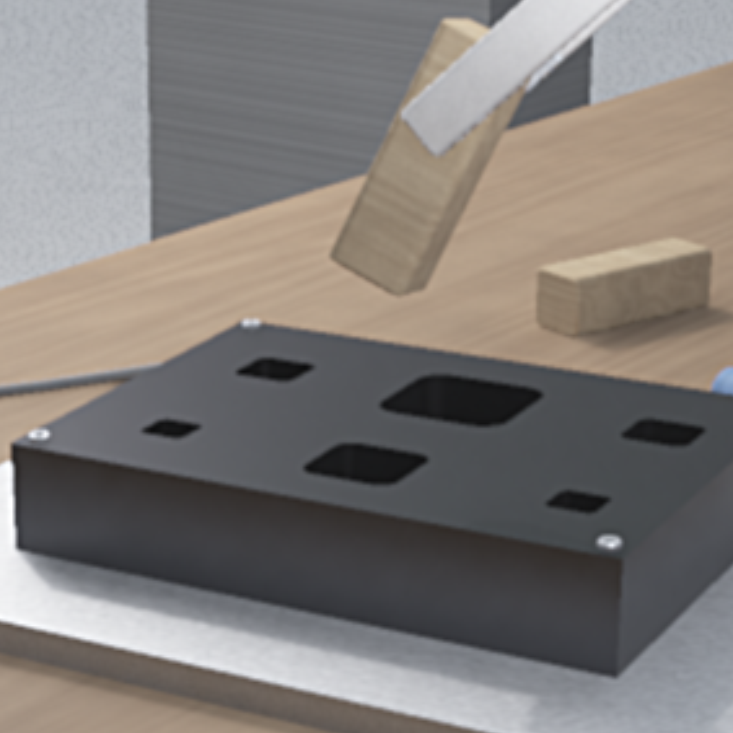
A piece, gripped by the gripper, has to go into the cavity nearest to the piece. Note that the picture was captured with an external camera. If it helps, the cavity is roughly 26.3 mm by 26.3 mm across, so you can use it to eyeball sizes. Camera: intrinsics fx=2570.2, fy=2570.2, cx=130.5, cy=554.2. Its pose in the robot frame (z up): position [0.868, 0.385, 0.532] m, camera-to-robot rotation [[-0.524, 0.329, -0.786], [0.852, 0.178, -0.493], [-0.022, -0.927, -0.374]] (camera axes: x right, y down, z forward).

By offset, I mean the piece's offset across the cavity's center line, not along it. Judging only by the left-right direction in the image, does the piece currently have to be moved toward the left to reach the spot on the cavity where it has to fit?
Yes
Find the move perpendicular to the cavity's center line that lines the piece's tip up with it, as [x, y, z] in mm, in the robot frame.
[-1.7, -2.9, 0.0]
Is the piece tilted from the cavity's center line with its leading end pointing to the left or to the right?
left
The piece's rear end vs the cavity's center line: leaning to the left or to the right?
right
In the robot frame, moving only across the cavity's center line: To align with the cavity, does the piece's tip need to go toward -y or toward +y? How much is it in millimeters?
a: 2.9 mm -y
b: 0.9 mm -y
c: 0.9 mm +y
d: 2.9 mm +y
a
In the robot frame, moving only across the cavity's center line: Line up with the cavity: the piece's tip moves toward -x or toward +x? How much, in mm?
1.7 mm -x
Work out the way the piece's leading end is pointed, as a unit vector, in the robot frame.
[0.21, -0.37, -0.91]
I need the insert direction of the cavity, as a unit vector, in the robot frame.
[0.00, 0.00, -1.00]
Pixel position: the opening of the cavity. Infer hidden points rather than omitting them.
(365, 463)
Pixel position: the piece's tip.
(375, 274)
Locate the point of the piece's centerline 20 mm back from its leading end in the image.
(412, 200)
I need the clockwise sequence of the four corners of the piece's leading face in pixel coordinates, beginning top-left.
(328, 258), (355, 252), (422, 290), (397, 297)
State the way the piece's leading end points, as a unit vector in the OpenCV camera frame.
[-0.40, 0.84, 0.35]
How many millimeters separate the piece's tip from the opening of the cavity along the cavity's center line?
49.7 mm
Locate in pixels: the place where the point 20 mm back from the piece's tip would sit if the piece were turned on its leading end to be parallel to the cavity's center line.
(377, 193)
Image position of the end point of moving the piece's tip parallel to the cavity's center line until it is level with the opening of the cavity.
(373, 467)
